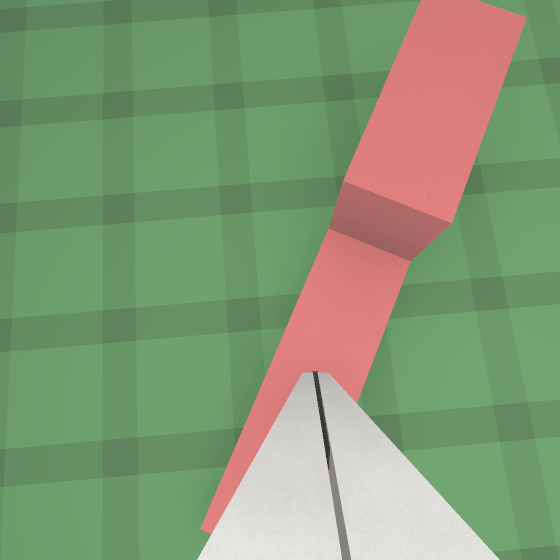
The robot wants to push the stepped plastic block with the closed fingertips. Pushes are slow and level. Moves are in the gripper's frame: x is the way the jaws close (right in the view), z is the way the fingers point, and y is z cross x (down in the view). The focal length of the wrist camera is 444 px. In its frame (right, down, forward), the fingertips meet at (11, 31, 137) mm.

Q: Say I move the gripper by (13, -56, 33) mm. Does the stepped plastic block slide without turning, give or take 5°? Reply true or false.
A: false

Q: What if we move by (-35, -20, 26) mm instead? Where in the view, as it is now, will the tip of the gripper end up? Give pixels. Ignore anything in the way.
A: (209, 291)

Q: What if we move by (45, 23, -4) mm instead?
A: (457, 448)

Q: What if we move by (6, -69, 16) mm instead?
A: (334, 144)

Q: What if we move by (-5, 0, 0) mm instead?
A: (299, 380)
